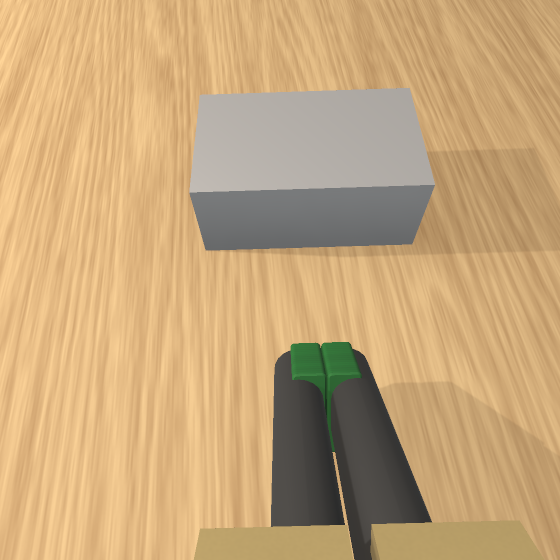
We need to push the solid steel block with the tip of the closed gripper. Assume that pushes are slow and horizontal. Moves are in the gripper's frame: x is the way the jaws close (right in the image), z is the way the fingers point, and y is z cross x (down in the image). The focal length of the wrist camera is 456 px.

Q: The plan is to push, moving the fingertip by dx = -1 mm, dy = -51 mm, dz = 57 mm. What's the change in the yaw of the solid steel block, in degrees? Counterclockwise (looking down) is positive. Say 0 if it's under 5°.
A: 0
